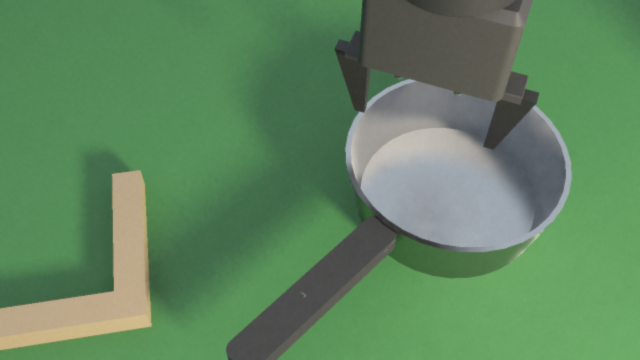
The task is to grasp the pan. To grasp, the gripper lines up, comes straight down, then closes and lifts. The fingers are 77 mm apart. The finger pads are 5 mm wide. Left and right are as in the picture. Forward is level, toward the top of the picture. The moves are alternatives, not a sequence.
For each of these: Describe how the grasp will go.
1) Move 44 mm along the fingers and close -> A finger hits the pan on the way in.
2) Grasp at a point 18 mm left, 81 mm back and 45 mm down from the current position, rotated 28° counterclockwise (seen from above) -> A finger hits the pan on the way in.
